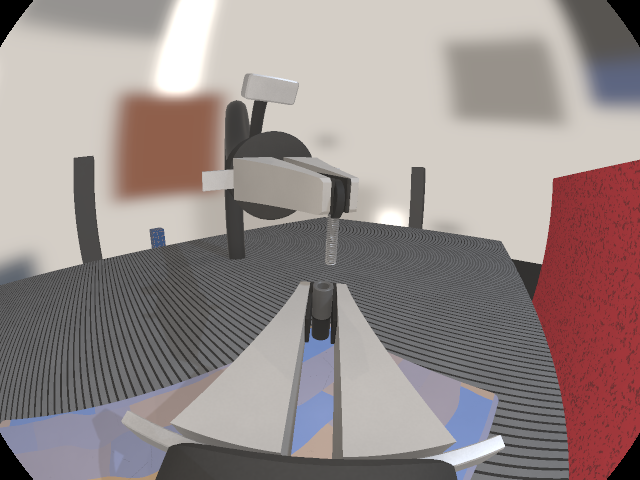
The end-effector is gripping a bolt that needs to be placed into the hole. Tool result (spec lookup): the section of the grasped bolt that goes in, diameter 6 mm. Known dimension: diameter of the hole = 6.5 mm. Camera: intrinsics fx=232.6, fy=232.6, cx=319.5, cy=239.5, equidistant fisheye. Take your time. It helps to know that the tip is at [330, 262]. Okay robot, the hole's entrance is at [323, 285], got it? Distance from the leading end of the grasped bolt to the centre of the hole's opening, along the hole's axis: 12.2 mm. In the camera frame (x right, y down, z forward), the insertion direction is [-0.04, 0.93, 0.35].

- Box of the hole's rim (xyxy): [317, 282, 329, 288]
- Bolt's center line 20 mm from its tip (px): [333, 224]
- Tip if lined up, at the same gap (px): [324, 264]
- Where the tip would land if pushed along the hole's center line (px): [329, 283]
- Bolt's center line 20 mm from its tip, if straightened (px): [332, 225]
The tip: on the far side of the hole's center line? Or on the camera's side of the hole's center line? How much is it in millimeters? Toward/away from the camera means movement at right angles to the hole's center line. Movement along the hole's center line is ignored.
2.4 mm to the far side
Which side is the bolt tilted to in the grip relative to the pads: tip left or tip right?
Left
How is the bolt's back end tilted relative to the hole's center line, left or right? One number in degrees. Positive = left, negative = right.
0
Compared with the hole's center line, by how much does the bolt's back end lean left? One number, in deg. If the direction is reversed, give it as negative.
0
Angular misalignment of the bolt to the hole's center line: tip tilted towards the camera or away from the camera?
Towards
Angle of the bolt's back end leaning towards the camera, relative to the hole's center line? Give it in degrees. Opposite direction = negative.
-5
